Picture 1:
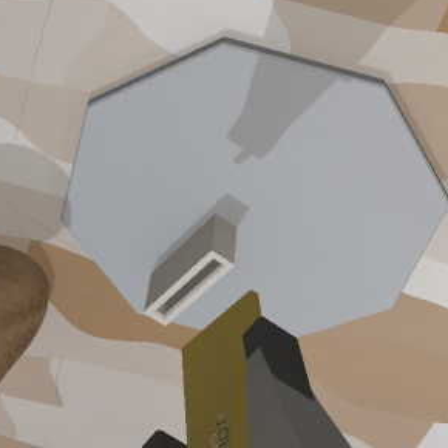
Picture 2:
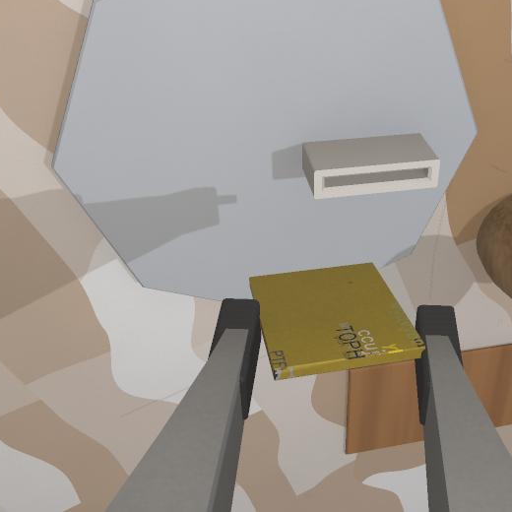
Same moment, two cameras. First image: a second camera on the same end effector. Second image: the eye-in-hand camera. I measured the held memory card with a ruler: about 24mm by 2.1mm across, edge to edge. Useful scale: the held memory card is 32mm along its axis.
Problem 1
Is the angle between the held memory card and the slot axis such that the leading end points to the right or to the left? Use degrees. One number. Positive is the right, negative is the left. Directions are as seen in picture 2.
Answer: -4
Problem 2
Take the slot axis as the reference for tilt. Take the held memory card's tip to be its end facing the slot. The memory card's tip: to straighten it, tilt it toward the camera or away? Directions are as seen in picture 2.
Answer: Toward, by 10°.
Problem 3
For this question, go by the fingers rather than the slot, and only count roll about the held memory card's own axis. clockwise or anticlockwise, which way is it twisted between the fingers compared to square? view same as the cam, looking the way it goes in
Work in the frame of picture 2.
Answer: anticlockwise
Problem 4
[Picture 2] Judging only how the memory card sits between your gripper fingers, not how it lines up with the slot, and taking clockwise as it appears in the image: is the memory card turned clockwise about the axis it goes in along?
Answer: No
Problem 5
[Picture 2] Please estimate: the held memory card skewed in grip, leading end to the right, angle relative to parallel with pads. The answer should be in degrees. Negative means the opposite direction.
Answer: -14
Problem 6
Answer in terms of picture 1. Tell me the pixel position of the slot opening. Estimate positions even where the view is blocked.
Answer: (187, 289)
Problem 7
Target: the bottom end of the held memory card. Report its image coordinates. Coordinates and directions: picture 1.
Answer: (218, 320)
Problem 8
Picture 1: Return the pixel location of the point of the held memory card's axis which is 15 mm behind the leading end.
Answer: (224, 383)
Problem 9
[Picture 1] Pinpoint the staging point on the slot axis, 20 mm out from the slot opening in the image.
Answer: (179, 352)
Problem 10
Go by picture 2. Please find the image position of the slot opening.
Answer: (377, 179)
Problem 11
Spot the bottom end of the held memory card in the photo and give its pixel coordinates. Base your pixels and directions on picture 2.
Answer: (311, 273)
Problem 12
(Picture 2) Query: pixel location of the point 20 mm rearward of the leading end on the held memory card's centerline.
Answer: (334, 325)
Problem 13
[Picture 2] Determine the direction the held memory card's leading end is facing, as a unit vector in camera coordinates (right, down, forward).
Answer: [-0.25, -0.40, 0.88]
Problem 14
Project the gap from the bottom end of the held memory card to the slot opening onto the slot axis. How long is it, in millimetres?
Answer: 26.8 mm
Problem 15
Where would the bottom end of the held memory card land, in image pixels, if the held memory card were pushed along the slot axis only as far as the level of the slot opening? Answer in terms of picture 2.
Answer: (287, 202)
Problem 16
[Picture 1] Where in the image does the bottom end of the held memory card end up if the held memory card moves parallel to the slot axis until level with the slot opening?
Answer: (226, 235)
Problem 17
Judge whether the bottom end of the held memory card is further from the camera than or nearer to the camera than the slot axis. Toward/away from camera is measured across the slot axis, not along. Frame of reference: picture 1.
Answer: Nearer
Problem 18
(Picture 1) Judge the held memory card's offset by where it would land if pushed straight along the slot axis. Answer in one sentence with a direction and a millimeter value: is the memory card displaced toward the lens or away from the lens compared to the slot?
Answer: It is displaced 19.4 mm toward the lens.
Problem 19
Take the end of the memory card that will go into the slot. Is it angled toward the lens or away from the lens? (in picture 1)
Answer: Toward the lens
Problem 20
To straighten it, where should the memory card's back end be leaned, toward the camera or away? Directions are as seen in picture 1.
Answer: It should be leaned toward the camera.
